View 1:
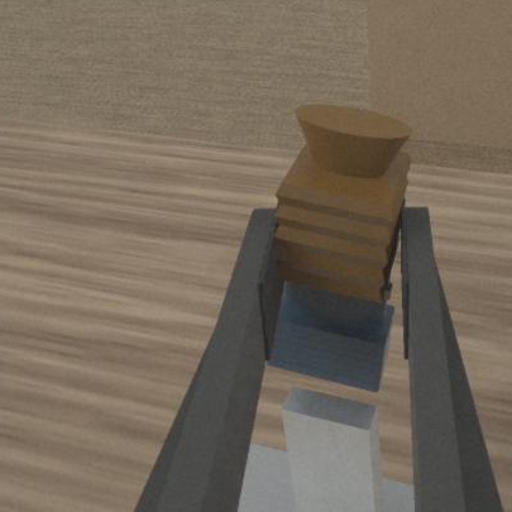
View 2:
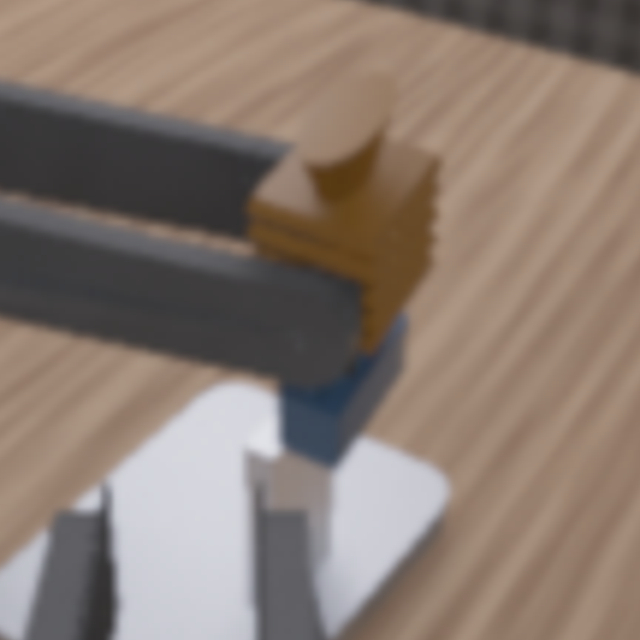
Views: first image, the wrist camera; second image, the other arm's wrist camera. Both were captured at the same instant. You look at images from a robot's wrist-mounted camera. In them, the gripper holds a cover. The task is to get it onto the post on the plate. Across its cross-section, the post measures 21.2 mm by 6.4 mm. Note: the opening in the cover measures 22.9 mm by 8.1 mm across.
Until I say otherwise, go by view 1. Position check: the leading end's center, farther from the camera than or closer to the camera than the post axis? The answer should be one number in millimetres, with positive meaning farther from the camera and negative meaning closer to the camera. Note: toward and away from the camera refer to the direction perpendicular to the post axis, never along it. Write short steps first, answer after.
View 1: leading end at (328, 359), post at (329, 407)
View 2: leading end at (342, 408), post at (291, 418)
Let g be the gap along the axis, d the offset away from view 1's camera, and s the offset to the right in view 1
s ≈ 1.0 mm
In view 1 it looks 10.2 mm out along the axis: 0.62 g + 0.79 d = 10.2
In view 2 it looks 1.9 mm out along the axis: 0.75 g - 0.09 d - 0.66 s = 1.9
Solving: g = 4.5 mm, d = 9.4 mm
=> 9.4

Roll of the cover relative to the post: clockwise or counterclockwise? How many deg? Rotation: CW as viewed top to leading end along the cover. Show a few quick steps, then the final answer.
Across its leading end, its midline runs from (274, 345) to (383, 372)
Matched to the post, that would run from (276, 342) to (382, 376)
So it's rolled about 5° counterclockwise
=> Counterclockwise, 5°

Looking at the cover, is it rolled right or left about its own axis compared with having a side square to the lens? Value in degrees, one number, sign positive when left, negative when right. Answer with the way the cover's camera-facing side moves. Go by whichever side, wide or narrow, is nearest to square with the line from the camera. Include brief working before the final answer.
Across its leading end, its midline runs from (274, 345) to (383, 372)
Square to the camera, that would run from (271, 354) to (384, 364)
So it's rolled about 11° left
=> 11

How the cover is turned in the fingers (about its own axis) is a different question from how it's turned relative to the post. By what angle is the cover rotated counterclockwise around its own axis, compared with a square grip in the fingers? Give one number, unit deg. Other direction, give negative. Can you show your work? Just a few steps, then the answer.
Across its leading end, its midline runs from (274, 345) to (383, 372)
Square in the fingers, that would run from (271, 354) to (384, 363)
So it's rolled about 12° clockwise
=> -12

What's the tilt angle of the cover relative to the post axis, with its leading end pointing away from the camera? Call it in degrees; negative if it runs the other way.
0

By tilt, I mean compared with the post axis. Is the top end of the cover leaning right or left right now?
Right

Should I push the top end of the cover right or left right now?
Left
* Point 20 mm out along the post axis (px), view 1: (322, 344)
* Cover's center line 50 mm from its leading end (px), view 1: (346, 184)
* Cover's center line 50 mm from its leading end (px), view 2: (346, 196)
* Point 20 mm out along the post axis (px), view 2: (292, 332)
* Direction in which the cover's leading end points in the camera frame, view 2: [0.03, 0.76, 0.66]
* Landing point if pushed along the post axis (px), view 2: (341, 427)
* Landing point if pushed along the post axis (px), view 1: (329, 373)

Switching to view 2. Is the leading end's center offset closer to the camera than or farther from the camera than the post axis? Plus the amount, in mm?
Closer, 2.1 mm

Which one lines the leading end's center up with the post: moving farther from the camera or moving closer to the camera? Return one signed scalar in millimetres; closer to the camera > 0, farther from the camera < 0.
-2.1
